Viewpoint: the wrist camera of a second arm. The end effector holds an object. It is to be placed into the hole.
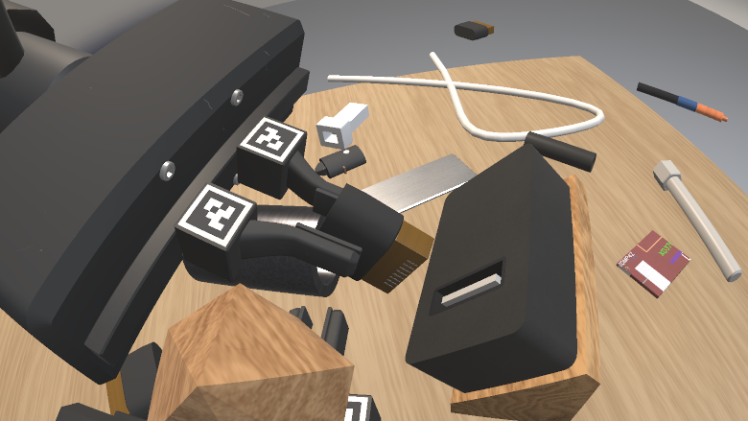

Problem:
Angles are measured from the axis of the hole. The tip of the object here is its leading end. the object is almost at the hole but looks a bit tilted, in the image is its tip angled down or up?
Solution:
its tip is angled up.

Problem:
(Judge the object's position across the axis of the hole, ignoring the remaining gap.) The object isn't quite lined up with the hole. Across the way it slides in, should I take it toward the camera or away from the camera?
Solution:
toward

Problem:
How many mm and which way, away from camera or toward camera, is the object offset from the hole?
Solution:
15.5 mm away from the camera.

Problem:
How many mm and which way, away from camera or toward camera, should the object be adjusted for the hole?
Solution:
15.5 mm toward the camera.

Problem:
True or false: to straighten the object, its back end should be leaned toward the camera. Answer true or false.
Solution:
true

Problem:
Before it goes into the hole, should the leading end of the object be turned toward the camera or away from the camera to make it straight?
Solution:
away

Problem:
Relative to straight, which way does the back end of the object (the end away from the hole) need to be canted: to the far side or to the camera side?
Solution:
Camera side
